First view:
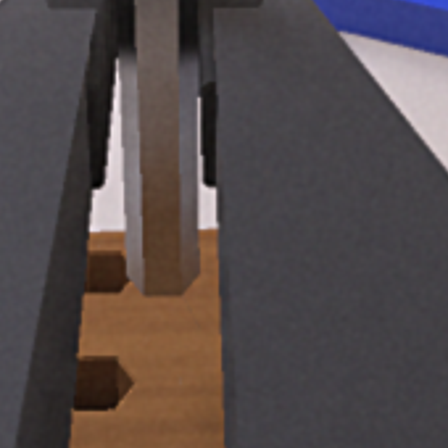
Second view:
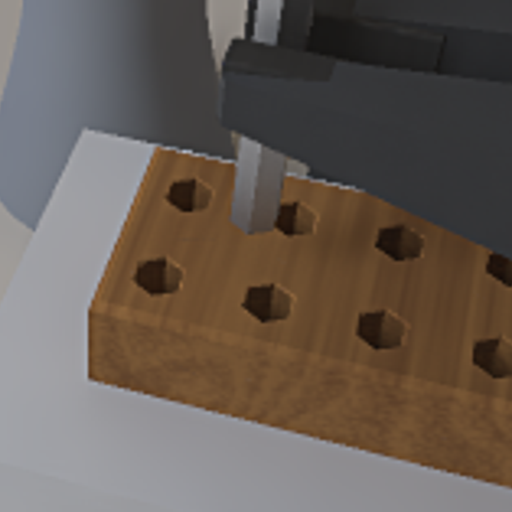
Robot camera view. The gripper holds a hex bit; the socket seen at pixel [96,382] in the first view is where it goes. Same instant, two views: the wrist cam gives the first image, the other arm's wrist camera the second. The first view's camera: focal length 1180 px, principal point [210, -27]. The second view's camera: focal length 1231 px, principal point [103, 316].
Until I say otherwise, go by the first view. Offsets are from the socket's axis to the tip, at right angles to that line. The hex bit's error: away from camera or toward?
Away from the camera.

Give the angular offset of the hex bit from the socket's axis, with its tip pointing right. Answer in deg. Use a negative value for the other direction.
0
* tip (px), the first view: [163, 278]
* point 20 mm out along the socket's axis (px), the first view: [88, 250]
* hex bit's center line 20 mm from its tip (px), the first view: [160, 140]
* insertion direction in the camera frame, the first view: [0.00, 0.90, 0.44]
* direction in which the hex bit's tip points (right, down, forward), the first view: [0.00, 0.90, 0.44]
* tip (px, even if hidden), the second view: [254, 219]
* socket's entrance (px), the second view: [268, 301]
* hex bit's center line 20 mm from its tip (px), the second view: [266, 134]
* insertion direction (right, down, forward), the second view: [-0.01, 0.63, 0.78]
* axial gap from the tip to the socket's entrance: 10.9 mm
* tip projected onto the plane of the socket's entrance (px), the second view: [247, 260]
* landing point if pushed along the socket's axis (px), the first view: [164, 346]

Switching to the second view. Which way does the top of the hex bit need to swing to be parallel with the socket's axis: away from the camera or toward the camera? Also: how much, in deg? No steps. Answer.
0 deg
